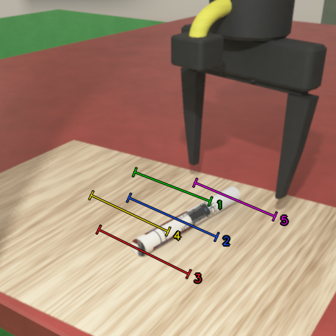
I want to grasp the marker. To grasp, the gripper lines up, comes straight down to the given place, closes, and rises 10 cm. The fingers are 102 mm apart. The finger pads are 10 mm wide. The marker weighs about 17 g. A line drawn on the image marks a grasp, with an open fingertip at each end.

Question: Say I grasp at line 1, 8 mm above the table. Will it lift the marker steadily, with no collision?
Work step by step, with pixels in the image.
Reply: Open fingertips: [134, 172] and [210, 201]
Way in: a finger hits the marker at [216, 195].
Answer: No.
